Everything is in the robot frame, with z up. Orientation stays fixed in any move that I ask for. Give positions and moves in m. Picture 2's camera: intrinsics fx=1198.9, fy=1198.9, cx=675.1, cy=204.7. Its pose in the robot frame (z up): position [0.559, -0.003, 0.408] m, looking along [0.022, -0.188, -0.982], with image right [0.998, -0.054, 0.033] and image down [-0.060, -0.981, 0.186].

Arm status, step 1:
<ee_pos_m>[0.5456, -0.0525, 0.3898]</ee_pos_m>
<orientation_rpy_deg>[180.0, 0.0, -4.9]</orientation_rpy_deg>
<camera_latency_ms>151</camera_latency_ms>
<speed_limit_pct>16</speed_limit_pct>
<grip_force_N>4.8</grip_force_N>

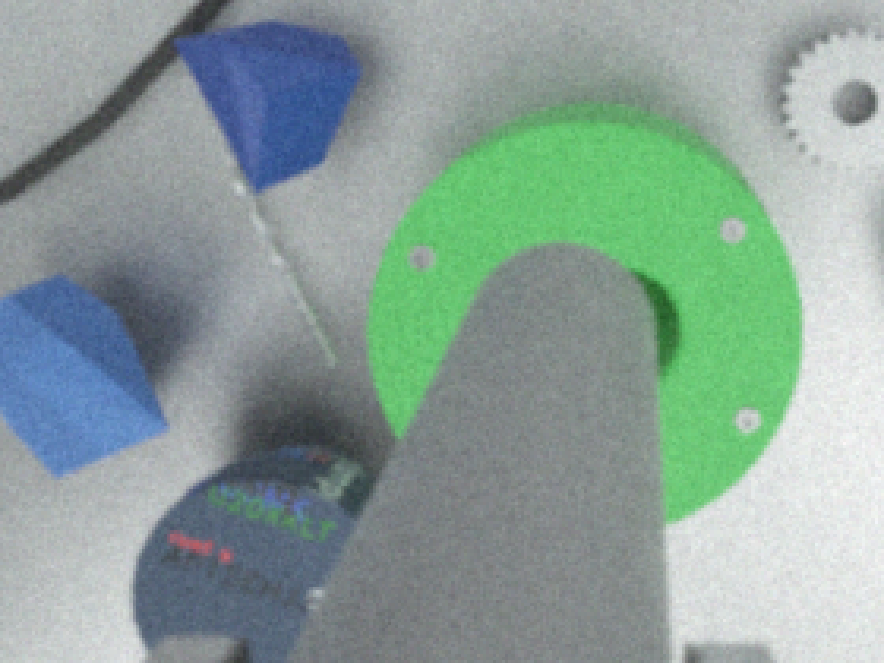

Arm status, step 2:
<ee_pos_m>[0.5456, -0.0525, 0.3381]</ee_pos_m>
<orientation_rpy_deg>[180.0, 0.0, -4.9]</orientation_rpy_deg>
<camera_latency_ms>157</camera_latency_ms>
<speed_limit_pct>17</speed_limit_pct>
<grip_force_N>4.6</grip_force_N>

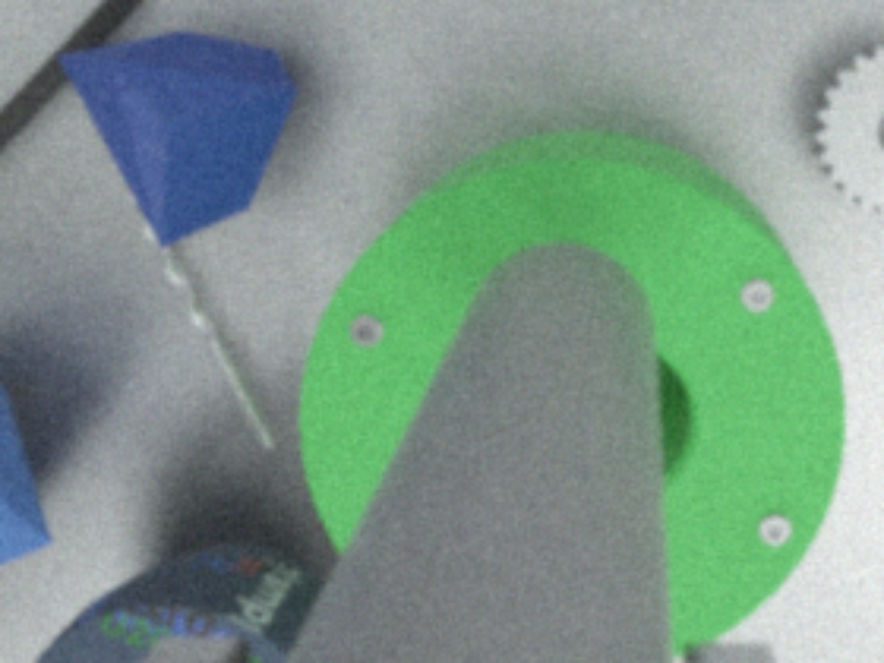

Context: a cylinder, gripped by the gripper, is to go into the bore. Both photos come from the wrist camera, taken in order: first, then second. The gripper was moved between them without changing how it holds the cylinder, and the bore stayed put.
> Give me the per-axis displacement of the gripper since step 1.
[0.0000, 0.0000, -0.0517]
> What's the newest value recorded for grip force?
4.6 N
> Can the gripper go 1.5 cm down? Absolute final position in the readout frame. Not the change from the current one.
[0.5456, -0.0525, 0.3231]
